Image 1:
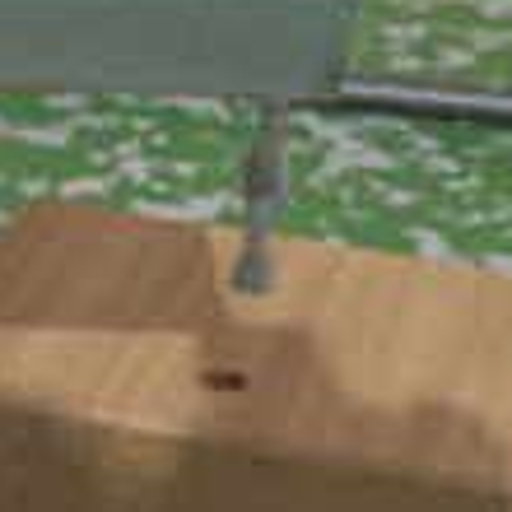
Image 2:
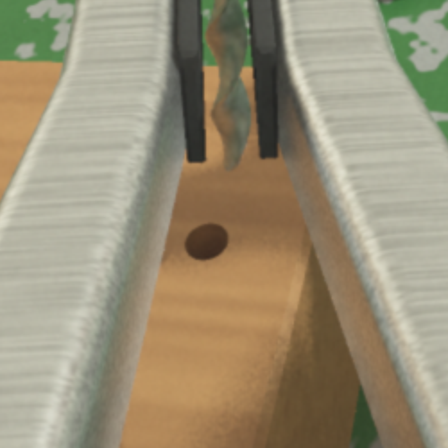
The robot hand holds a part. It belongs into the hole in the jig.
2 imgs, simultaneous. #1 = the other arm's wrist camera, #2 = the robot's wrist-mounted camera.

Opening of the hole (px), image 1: (223, 380)
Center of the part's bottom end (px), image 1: (249, 288)
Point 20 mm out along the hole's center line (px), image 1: (245, 178)
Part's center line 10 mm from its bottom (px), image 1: (262, 191)
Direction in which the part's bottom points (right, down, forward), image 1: [-0.09, 0.81, 0.58]
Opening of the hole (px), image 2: (206, 241)
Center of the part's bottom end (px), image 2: (232, 156)
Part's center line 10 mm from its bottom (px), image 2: (229, 88)
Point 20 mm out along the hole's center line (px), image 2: (166, 114)
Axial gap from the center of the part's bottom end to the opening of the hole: 12 mm
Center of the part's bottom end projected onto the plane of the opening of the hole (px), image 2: (253, 228)
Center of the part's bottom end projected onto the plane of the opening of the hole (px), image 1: (236, 405)
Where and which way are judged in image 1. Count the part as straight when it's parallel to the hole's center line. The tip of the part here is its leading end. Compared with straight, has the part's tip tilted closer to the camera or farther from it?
Farther from the camera.
